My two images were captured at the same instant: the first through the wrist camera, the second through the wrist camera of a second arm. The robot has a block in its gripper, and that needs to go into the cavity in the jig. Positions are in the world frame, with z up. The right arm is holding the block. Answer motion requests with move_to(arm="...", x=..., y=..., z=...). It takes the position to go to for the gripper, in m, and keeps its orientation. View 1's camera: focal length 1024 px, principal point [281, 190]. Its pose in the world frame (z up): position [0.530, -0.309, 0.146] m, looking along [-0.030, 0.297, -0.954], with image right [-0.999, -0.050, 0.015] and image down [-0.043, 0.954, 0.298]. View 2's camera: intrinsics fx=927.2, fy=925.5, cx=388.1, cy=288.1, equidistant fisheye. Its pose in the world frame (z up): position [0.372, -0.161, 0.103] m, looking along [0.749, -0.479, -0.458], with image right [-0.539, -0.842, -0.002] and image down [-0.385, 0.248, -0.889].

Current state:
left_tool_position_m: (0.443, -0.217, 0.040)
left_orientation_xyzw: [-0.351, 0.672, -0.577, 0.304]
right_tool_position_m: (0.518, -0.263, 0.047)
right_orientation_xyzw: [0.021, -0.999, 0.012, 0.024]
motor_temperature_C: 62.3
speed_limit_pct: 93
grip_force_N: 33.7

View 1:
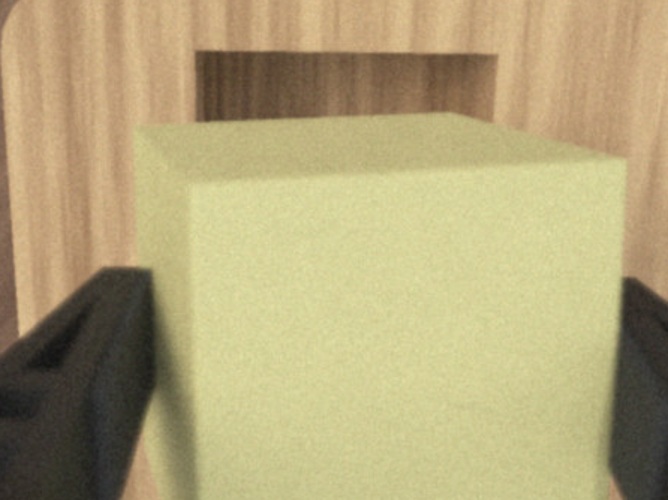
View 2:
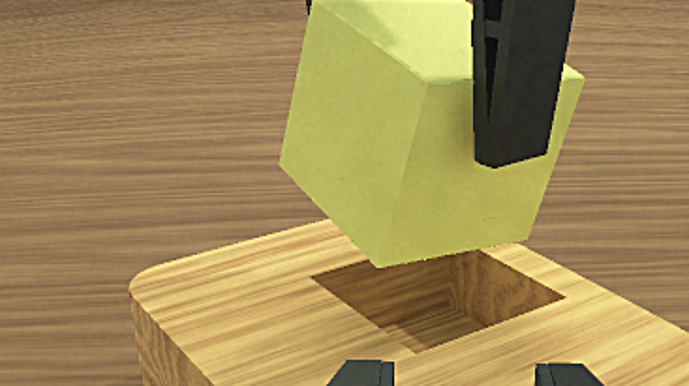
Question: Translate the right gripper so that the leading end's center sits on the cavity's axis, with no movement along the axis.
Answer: move_to(arm="right", x=0.512, y=-0.268, z=0.047)
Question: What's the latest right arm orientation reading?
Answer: [0.021, -0.999, 0.012, 0.024]
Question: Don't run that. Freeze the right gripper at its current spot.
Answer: move_to(arm="right", x=0.518, y=-0.263, z=0.047)
